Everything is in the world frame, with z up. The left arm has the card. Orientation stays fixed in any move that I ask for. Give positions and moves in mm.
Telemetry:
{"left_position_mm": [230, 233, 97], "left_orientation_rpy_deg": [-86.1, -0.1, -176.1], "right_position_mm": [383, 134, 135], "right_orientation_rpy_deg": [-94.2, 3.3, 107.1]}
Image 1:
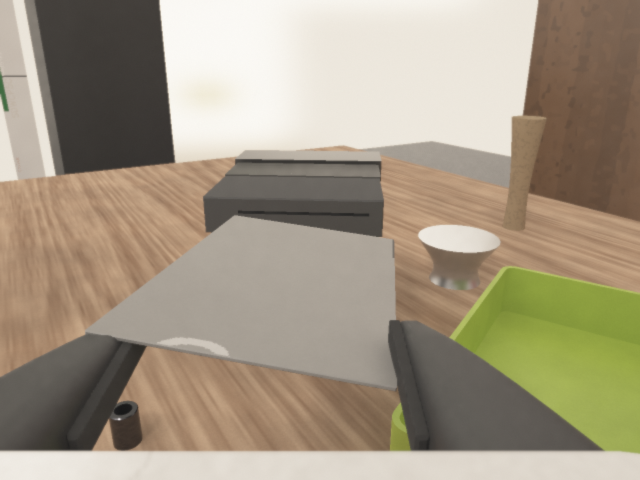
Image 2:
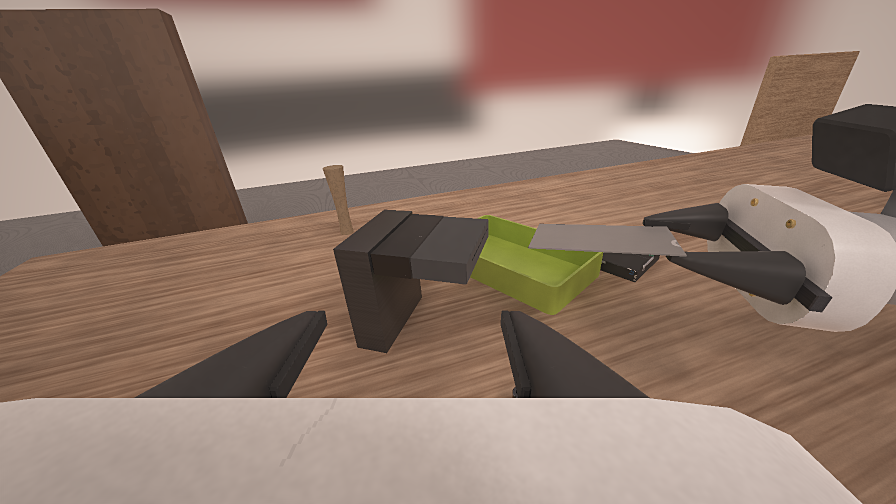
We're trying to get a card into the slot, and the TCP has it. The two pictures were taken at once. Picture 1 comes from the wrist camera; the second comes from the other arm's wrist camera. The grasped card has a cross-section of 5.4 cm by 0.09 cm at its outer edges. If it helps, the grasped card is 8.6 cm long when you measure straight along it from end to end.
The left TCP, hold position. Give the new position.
[230, 233, 97]
